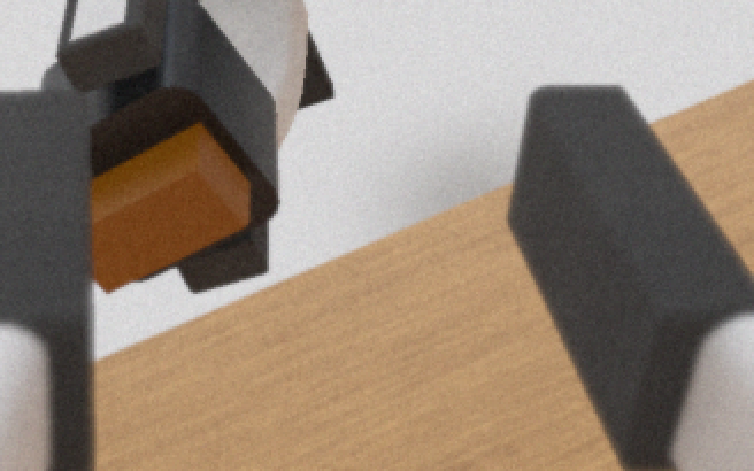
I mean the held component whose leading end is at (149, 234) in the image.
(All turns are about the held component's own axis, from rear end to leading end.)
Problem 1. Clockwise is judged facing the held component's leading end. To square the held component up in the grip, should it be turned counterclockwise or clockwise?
Clockwise
